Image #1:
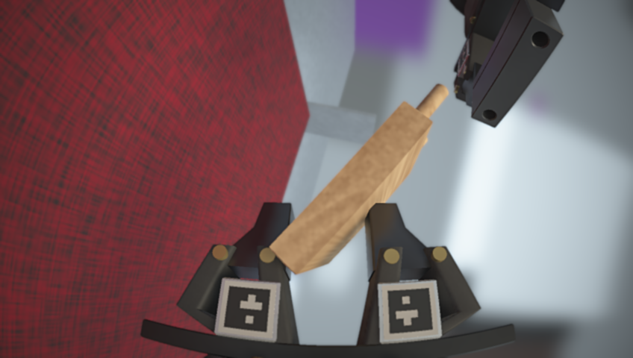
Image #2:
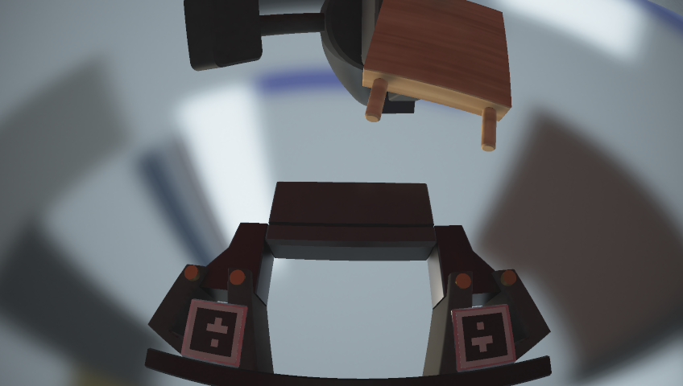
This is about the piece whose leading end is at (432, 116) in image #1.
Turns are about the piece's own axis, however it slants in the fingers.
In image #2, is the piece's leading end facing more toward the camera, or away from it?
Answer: toward

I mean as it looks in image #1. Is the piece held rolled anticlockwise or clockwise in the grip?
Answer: anticlockwise

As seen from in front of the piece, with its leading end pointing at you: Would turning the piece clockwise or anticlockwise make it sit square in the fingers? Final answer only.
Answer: anticlockwise
